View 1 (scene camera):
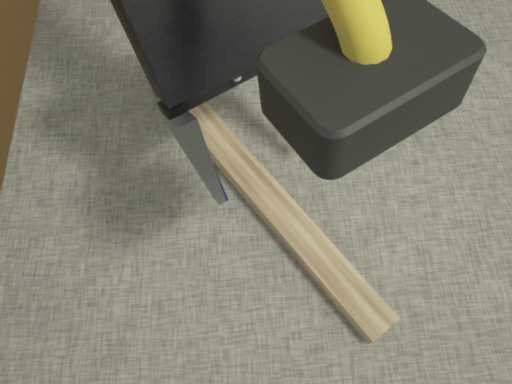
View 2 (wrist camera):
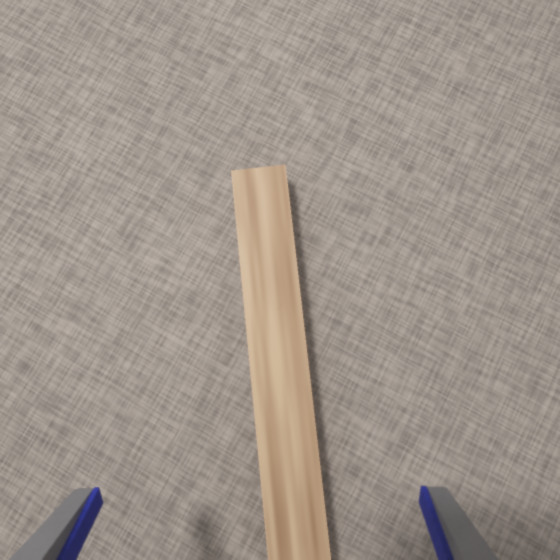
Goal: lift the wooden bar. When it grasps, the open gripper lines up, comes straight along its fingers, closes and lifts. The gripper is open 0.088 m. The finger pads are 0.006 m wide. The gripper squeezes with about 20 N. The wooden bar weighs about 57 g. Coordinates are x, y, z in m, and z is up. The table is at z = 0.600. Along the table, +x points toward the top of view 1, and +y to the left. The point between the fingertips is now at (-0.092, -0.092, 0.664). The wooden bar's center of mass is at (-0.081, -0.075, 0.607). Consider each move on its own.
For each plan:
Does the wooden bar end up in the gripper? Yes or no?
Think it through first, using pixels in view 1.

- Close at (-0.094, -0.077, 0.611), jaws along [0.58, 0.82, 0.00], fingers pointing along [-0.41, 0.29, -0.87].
Open fingertips: (214, 169) and (309, 231)
Their height above the table: 0.011 m
Way in: a finger hits the wooden bar at (315, 225).
Answer: No

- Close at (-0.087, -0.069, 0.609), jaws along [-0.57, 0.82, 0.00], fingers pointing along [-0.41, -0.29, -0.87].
Open fingertips: (200, 222) and (295, 162)
Their height above the table: 0.009 m
Way in: clear.
The fingers overlap it by 0.008 m from their tips.
Width at the pads: 0.024 m
Once gripped, the pads press on it head-on.
Weight: about 57 g
Center of mass: (257, 186)
The pads can hold that.
Answer: Yes
